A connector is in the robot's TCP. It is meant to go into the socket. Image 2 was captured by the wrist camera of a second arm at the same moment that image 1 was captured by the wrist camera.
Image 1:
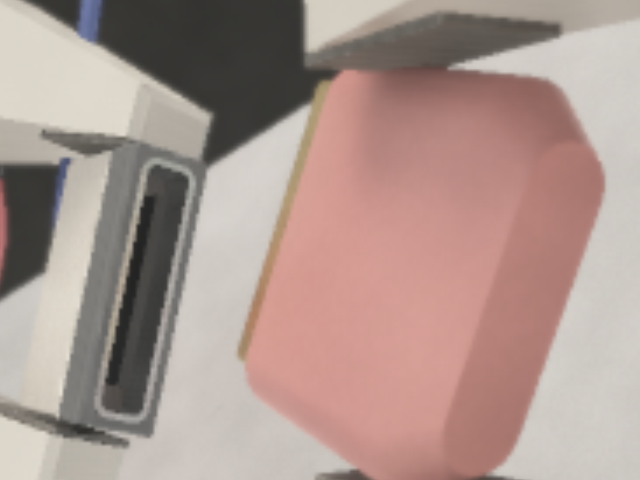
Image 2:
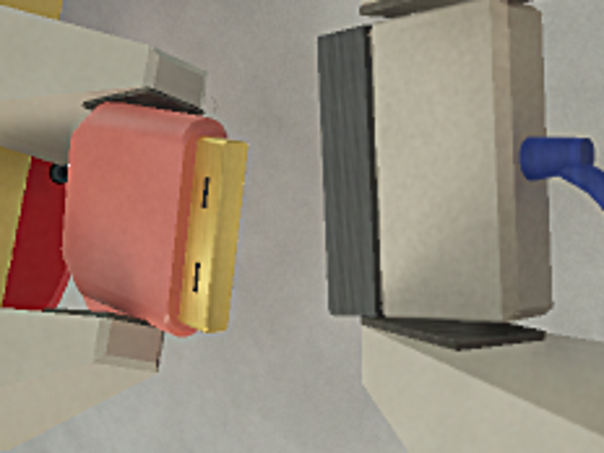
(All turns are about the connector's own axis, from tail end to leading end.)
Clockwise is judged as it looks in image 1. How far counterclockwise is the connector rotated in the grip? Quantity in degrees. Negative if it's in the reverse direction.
-15.0
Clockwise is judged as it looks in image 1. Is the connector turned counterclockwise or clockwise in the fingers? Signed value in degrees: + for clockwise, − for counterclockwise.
15.0
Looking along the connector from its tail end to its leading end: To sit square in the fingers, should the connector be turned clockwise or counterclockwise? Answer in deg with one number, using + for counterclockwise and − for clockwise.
15.0
